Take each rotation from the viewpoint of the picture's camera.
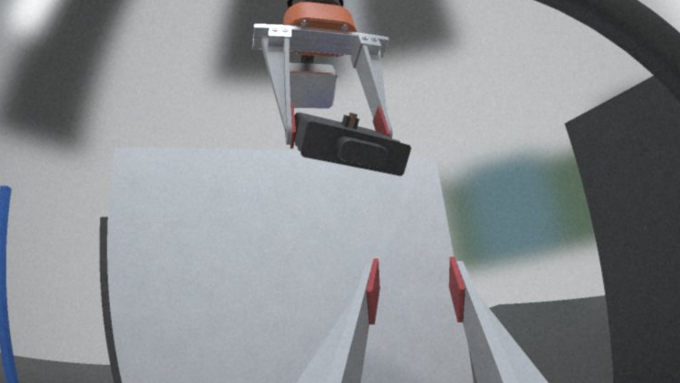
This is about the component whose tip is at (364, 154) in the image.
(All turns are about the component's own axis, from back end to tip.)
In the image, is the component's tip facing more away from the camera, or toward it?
toward
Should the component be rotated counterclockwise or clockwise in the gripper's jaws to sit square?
counterclockwise
